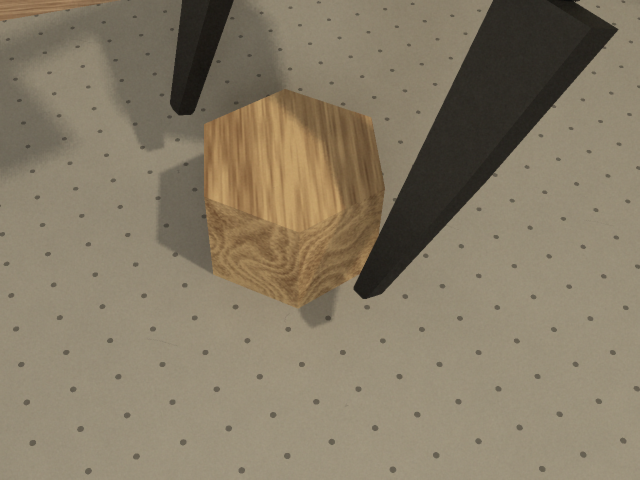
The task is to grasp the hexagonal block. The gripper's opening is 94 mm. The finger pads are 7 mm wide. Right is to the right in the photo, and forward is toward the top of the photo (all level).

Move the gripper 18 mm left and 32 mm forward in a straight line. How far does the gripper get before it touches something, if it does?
About 20 mm
